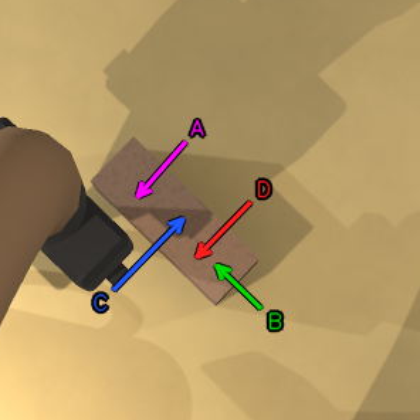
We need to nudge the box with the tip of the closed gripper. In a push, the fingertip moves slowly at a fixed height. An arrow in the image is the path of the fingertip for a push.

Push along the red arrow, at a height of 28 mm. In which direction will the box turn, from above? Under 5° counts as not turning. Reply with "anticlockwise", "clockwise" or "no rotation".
clockwise
